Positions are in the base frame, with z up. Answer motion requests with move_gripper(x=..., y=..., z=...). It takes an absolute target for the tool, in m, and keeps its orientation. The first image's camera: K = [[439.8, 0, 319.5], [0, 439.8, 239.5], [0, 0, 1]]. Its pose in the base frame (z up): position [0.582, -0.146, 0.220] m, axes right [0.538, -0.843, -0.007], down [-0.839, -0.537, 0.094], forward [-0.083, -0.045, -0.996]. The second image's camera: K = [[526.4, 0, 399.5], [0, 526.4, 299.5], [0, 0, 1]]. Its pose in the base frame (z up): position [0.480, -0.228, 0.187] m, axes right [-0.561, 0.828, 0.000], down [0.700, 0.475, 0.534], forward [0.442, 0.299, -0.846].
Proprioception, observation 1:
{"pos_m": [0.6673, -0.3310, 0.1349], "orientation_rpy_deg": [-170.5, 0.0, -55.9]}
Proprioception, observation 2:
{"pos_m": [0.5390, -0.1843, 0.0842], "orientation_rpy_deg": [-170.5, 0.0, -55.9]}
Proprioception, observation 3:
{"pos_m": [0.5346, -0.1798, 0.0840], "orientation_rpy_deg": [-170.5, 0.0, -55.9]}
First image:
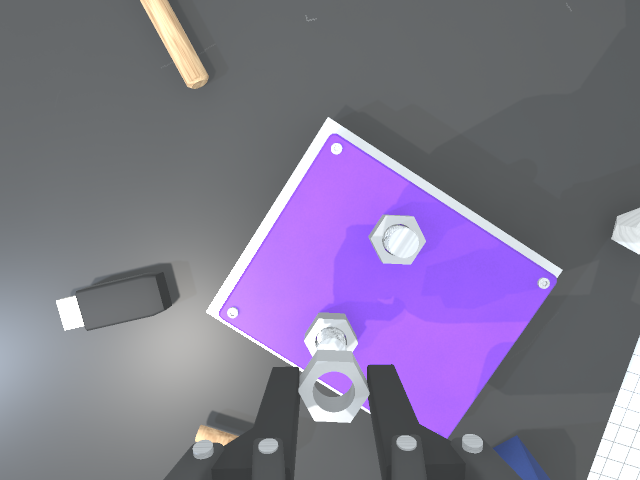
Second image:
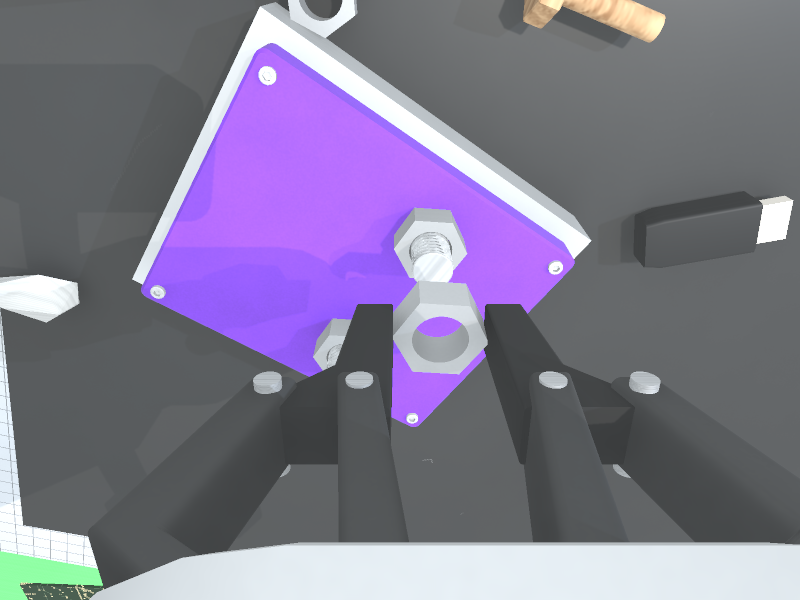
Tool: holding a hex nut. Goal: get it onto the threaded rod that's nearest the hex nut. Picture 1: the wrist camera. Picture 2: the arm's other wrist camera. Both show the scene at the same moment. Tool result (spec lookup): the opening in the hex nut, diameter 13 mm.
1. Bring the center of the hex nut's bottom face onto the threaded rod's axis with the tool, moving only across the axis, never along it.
move_gripper(x=0.5349, y=-0.1796, z=0.0840)
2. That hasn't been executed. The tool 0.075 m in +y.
move_gripper(x=0.5346, y=-0.1048, z=0.0840)
